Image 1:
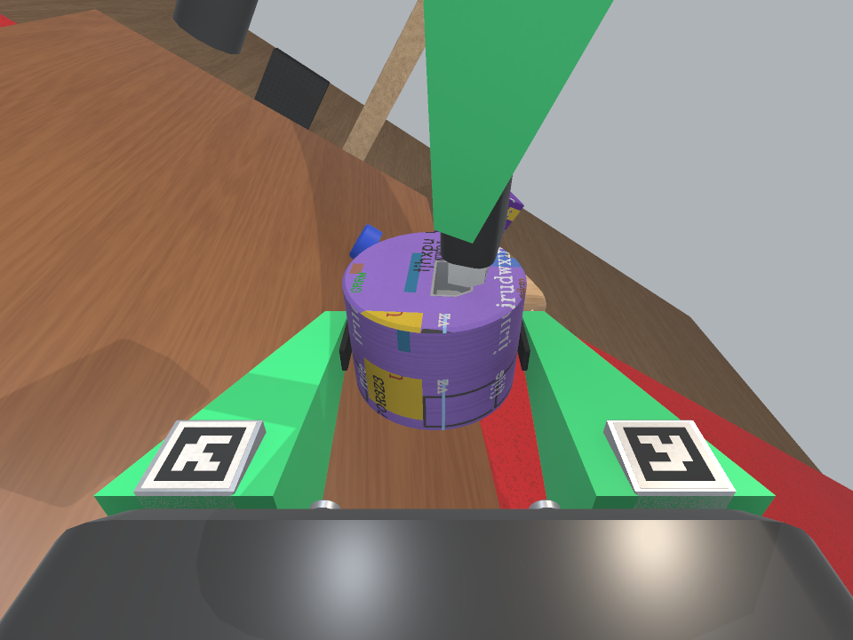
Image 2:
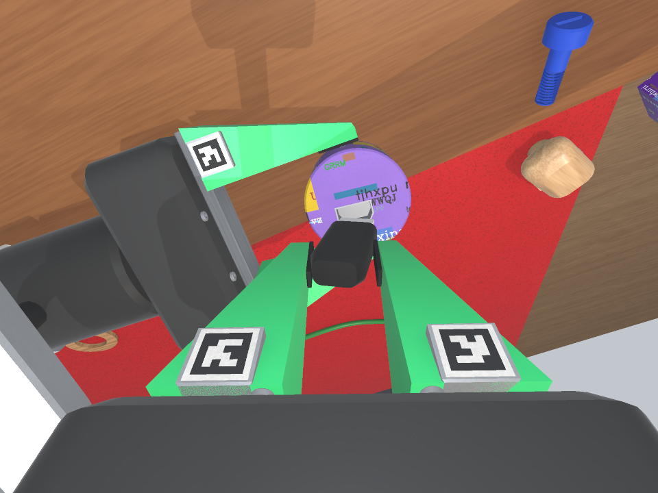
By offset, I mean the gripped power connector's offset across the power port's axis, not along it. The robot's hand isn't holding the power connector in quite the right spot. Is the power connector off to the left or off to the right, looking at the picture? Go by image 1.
It's off to the right.

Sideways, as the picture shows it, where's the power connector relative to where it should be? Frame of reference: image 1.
Too far right

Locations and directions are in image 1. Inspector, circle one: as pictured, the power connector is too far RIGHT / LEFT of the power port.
Right

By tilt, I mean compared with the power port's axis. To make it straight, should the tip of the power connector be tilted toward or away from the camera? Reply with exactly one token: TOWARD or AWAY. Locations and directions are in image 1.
TOWARD

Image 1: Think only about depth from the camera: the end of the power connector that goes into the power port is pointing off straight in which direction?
Away from the camera

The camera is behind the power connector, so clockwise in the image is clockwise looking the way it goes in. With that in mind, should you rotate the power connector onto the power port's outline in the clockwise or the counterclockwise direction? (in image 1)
Rotate it in the counterclockwise direction.

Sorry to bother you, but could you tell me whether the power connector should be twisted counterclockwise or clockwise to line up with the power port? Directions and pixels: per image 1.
Counterclockwise

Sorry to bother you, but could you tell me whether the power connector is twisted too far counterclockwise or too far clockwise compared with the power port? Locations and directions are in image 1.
Clockwise
